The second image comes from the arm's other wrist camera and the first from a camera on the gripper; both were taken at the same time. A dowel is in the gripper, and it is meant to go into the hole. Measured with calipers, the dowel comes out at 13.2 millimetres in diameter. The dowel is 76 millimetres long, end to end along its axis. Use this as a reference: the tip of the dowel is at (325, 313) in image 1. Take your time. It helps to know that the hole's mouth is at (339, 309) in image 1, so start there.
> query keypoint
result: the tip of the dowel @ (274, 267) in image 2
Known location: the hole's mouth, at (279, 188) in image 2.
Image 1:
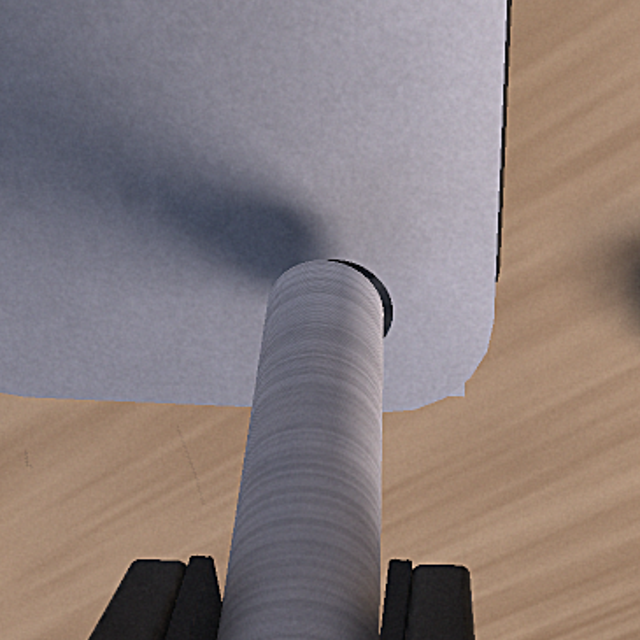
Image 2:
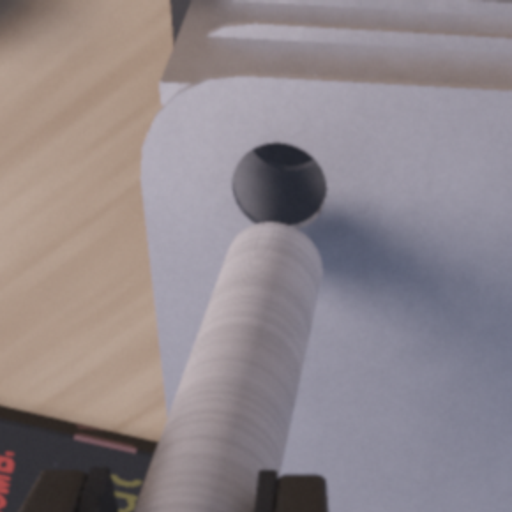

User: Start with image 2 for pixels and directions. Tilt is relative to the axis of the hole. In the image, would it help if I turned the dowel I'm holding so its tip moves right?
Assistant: No

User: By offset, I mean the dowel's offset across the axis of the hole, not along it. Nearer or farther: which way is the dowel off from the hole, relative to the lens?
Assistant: Farther

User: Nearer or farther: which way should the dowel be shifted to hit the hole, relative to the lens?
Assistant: Nearer

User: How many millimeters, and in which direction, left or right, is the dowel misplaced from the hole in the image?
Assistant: 0.8 mm, right

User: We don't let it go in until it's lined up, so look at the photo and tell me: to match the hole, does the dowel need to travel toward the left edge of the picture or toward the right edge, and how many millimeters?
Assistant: Toward the left edge, 0.8 mm
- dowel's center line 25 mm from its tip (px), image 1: (315, 441)
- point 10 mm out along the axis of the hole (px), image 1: (330, 351)
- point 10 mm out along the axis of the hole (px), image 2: (275, 222)
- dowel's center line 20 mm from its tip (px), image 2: (251, 349)
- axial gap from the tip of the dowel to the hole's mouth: 11.4 mm
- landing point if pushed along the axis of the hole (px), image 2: (280, 226)
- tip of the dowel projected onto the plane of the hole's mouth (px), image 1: (336, 265)

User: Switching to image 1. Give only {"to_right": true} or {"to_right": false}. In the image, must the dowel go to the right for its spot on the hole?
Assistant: {"to_right": true}

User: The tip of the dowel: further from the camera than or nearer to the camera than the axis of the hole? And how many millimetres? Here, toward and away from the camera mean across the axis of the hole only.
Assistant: 5.7 mm nearer

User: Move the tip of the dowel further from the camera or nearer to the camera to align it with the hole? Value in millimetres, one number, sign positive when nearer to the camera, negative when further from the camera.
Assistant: -5.7
